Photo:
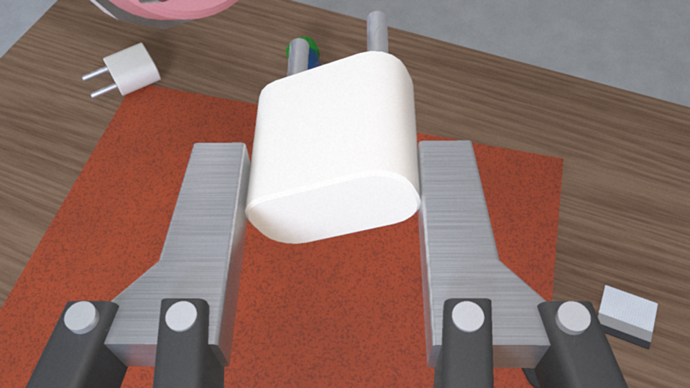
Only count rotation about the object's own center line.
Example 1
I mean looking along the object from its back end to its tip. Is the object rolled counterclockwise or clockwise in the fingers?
counterclockwise
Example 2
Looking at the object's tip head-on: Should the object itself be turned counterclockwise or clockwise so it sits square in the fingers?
counterclockwise
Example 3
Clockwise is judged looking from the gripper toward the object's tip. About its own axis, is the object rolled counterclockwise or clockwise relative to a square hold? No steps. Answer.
counterclockwise
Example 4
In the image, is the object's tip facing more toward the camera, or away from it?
away
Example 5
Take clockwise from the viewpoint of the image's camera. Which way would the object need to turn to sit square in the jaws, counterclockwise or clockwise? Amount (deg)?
22° clockwise
